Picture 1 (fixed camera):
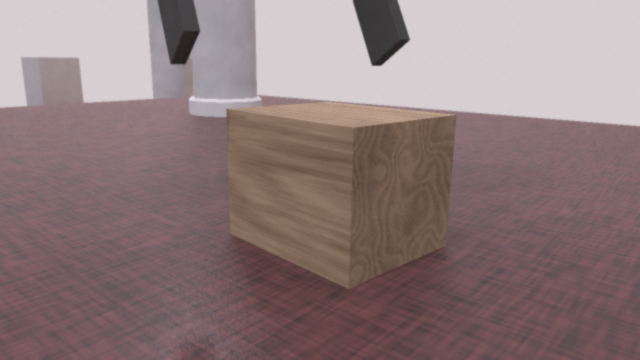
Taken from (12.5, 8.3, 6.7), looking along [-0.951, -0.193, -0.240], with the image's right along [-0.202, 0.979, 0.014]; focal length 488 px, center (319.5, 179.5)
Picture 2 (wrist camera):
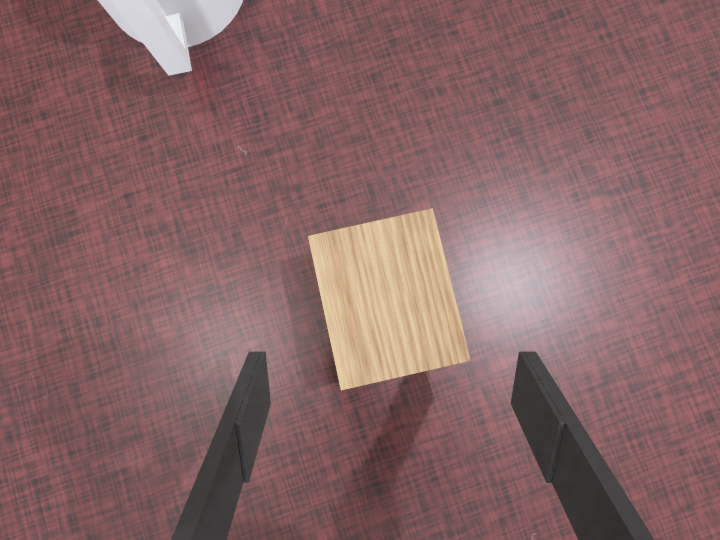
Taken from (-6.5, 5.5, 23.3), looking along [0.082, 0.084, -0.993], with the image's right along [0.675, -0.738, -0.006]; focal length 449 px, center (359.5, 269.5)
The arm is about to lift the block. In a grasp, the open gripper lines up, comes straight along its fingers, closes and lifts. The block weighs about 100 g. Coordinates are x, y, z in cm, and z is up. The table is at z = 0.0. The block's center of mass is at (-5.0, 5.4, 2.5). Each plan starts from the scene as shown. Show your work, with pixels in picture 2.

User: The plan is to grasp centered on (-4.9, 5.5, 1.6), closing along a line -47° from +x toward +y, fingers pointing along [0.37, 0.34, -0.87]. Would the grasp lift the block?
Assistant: Open fingertips: (293, 297) and (473, 297)
Their height above the table: 1.6 cm
Way in: clear.
The fingers overlap it by 4.5 cm from their tips.
Width at the pads: 6.0 cm
Once gripped, the pads press on it head-on.
Weight: about 100 g
Center of mass: (384, 300)
The pads can hold that.
Answer: Yes.

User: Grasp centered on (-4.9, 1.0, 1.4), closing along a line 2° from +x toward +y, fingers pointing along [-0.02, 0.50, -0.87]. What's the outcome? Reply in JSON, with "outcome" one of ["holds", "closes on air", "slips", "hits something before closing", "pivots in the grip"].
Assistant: Open fingertips: (395, 432) and (508, 291)
Their height above the table: 1.4 cm
Way in: clear.
The fingers overlap it by 1.5 cm from their tips.
They meet a corner or a slope.
That's too steep for friction to hold.
Answer: {"outcome": "slips"}

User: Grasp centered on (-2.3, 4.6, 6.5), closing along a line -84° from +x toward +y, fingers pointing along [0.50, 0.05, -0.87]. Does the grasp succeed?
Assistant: Open fingertips: (361, 189) and (551, 323)
Their height above the table: 6.5 cm
Way in: clear.
Between the pads: nothing. They close 1.2 cm short of it.
Answer: No.

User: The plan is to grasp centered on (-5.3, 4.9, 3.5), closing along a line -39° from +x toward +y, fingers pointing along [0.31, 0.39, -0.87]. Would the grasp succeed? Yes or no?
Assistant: Open fingertips: (291, 326) and (487, 296)
Their height above the table: 3.5 cm
Way in: clear.
The fingers overlap it by 2.3 cm from their tips.
Width at the pads: 5.5 cm
Once gripped, the pads press on it head-on.
Weight: about 100 g
Center of mass: (384, 300)
The pads can hold that.
Answer: Yes

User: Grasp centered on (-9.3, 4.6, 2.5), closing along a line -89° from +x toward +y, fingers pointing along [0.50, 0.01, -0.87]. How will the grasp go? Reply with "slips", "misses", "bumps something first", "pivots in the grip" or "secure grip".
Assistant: Open fingertips: (264, 317) and (407, 446)
Their height above the table: 2.5 cm
Way in: clear.
The fingers overlap it by 1.3 cm from their tips.
They meet a corner or a slope.
That's too steep for friction to hold.
Answer: slips

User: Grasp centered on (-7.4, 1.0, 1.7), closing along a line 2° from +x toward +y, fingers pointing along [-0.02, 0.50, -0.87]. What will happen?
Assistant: Open fingertips: (359, 477) and (477, 330)
Their height above the table: 1.7 cm
Way in: clear.
The fingers overlap it by 1.7 cm from their tips.
They only catch its edge, so the first finger pushes it aside.
Answer: A finger catches its edge, and pushes it aside.
